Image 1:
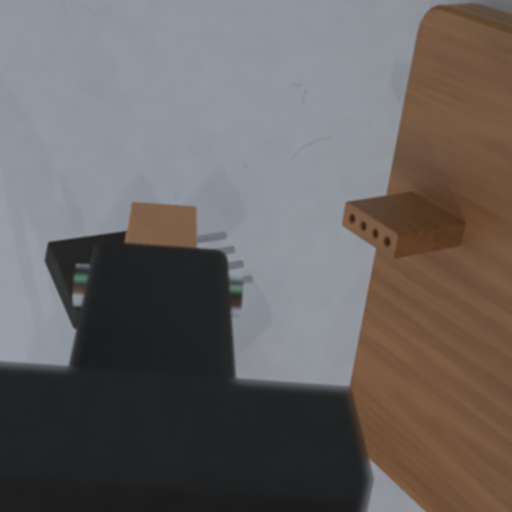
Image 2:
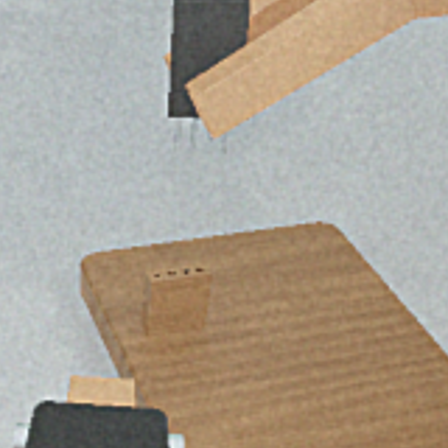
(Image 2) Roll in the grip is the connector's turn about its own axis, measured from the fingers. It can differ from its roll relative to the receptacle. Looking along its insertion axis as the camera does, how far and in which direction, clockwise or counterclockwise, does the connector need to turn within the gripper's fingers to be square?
It needs to turn 20° counterclockwise in the fingers.
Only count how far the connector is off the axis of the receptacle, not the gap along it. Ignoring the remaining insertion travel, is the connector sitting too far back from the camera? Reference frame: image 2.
Yes.
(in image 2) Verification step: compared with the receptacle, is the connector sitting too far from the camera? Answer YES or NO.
YES
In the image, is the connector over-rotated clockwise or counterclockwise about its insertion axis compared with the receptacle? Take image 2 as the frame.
clockwise
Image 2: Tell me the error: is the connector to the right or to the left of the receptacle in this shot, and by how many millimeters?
To the right, 2.0 millimeters
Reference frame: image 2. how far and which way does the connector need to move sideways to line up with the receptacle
2.0 mm left
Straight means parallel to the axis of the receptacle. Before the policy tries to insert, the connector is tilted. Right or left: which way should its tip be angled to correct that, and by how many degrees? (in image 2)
Left, 2 degrees
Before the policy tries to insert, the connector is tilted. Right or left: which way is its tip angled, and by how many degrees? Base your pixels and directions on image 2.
Right, 2 degrees
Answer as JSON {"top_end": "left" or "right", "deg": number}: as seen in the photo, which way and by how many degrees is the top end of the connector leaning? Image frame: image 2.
{"top_end": "left", "deg": 2}
